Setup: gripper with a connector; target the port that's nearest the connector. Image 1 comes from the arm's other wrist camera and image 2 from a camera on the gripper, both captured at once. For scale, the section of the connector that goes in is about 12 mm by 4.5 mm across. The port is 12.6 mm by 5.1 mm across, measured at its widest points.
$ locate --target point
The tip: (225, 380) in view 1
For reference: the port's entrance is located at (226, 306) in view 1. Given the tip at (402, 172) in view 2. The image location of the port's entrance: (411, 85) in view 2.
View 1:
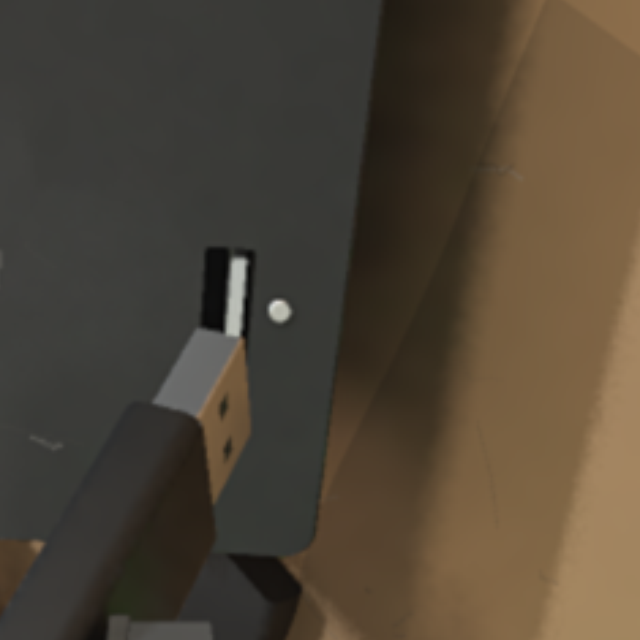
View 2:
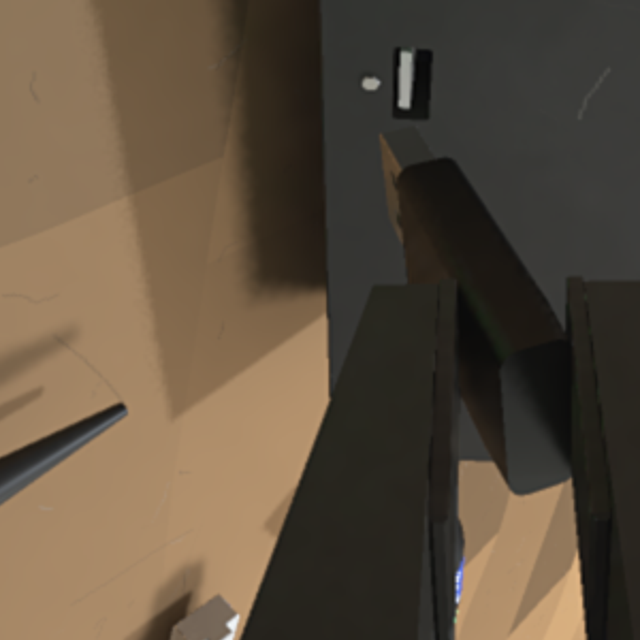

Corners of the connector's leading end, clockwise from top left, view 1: (196, 325), (244, 335), (252, 432), (207, 422)
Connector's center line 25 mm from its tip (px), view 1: (113, 584)
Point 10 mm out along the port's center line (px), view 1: (225, 352)
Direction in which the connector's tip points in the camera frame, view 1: [0.34, -0.73, 0.60]
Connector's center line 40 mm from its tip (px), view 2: (523, 389)
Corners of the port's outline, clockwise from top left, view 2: (393, 46), (433, 49), (429, 121), (391, 118)
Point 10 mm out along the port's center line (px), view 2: (405, 139)
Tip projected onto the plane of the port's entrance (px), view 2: (411, 85)
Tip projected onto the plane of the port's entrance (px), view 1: (226, 306)
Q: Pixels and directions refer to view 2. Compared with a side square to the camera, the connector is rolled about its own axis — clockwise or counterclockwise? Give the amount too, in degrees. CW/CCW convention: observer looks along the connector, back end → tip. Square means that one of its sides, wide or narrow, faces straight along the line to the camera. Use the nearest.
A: Clockwise, 20 deg
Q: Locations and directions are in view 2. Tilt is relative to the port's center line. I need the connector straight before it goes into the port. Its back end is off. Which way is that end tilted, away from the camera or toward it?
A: Toward the camera.
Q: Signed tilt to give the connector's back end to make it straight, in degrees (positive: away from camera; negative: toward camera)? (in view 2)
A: +19°
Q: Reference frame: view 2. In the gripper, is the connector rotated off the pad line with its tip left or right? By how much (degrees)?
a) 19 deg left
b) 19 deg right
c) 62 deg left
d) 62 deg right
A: a
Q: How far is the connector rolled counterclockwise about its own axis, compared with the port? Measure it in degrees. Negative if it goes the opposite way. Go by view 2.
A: 5
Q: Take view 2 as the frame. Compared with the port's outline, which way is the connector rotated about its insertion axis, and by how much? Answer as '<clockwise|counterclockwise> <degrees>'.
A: counterclockwise 5
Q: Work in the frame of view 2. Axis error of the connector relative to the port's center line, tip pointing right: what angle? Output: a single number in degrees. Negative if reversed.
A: -19
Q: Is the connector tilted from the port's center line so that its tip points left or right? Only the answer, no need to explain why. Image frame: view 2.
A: Left
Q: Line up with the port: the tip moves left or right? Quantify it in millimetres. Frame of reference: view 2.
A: 0.0 mm
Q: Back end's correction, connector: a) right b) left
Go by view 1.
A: a
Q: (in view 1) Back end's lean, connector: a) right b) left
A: b
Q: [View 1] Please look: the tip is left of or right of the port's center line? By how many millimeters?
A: 0.0 mm
